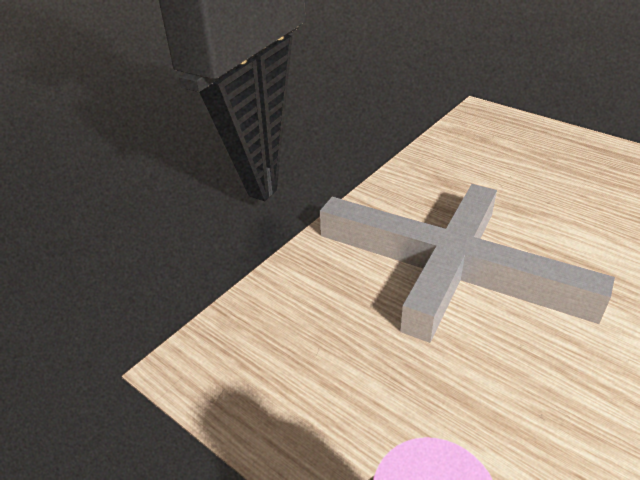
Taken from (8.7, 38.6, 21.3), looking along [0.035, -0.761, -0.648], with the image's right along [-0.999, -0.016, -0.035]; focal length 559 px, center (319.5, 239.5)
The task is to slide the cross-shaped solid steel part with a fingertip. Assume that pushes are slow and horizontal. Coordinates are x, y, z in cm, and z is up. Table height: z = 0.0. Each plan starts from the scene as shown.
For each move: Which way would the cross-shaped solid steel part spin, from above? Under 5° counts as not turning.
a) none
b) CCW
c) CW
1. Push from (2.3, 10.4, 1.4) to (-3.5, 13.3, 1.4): c
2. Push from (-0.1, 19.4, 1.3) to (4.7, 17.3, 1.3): c
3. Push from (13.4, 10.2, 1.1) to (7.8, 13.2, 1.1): a
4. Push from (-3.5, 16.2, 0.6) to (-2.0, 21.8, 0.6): c
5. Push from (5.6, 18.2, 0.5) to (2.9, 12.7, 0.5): c
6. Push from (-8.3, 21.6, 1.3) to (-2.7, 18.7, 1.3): a
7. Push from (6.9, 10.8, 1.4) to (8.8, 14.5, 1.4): b
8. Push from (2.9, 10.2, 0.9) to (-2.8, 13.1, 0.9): c
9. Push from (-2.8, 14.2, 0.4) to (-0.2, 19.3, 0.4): c
